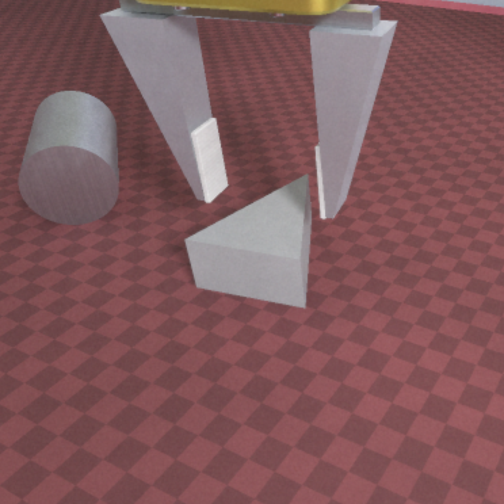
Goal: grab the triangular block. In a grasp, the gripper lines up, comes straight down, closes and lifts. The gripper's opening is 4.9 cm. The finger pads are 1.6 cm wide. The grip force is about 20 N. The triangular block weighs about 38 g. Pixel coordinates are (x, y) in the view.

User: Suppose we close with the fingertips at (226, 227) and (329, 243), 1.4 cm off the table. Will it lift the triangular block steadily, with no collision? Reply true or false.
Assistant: true
